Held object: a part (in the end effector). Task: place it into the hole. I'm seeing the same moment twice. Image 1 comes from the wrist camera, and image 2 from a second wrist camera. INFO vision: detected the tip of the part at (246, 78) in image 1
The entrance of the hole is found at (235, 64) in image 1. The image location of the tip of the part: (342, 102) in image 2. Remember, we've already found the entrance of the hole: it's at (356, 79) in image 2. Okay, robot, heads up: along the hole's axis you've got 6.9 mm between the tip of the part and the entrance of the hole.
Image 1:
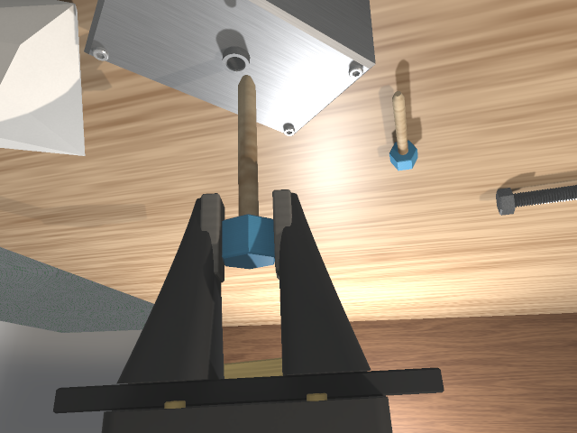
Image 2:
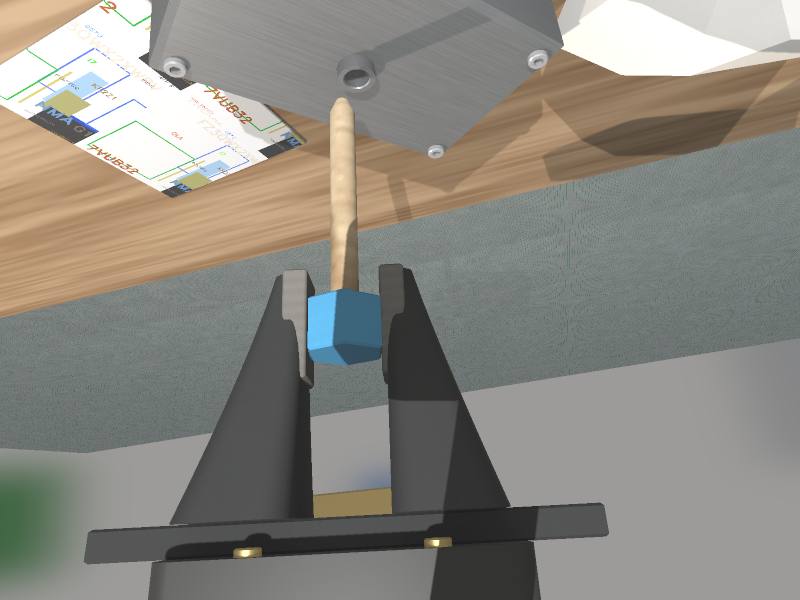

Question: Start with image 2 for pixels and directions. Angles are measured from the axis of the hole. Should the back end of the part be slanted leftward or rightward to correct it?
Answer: It should be slanted rightward.

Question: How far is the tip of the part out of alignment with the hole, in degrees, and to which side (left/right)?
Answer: 3.5 degrees, right

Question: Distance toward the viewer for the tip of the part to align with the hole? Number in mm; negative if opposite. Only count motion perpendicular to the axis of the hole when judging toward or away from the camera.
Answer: 0

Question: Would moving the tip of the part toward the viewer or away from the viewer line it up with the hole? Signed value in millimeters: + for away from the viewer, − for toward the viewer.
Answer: 0

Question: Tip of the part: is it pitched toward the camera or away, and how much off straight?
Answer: Away, 2.0°

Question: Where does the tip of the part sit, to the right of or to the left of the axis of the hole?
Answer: Left
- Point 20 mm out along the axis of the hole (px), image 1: (232, 107)
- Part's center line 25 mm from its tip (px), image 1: (247, 136)
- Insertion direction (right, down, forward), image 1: [0.01, -0.91, 0.41]
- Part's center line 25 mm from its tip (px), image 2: (343, 182)
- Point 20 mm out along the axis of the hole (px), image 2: (363, 141)
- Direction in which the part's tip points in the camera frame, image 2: [-0.05, -0.93, 0.38]
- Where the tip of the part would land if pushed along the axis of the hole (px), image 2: (340, 81)
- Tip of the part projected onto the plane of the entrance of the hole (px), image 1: (247, 63)

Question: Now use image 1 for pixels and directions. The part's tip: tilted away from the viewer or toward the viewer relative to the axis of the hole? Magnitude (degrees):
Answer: 1.5 deg toward
